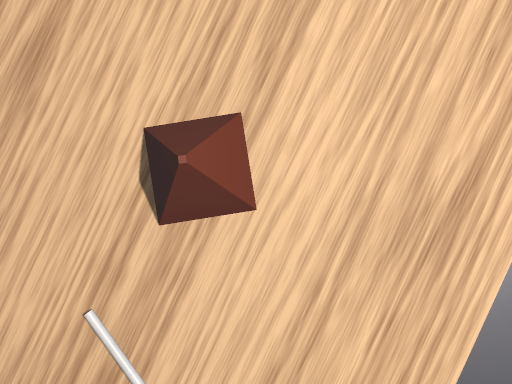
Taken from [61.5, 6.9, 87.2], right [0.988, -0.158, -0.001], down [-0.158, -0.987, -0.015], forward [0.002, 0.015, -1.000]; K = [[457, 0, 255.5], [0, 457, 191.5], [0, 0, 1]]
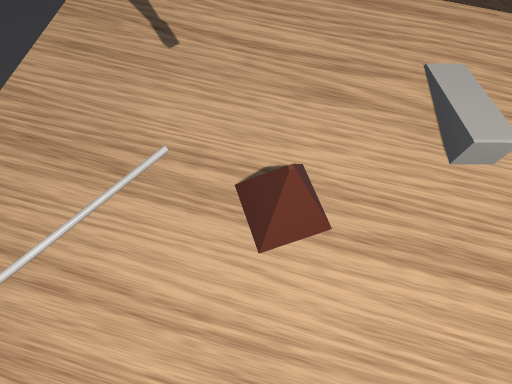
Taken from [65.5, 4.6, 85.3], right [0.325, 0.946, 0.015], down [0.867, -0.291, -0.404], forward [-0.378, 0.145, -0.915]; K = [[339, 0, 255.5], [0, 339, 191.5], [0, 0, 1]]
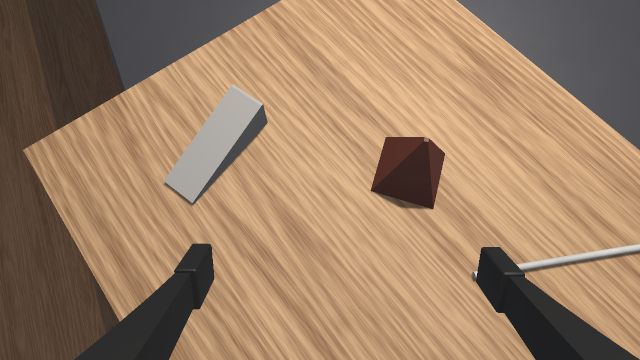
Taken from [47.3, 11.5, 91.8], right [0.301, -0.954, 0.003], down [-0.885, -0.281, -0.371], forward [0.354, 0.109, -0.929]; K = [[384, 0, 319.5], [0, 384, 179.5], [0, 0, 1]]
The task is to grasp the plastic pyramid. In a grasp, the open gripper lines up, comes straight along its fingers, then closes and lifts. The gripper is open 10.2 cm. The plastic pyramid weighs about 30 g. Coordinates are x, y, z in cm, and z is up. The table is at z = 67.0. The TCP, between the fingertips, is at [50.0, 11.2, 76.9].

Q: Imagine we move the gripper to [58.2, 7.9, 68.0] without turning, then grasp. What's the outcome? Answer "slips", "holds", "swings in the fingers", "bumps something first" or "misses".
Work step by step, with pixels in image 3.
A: Open fingertips: [342, 182] and [495, 184]
Their height above the table: 1.0 cm
Way in: clear.
The fingers overlap it by 1.2 cm from their tips.
They meet a corner or a slope.
That's too steep for friction to hold.
Answer: slips
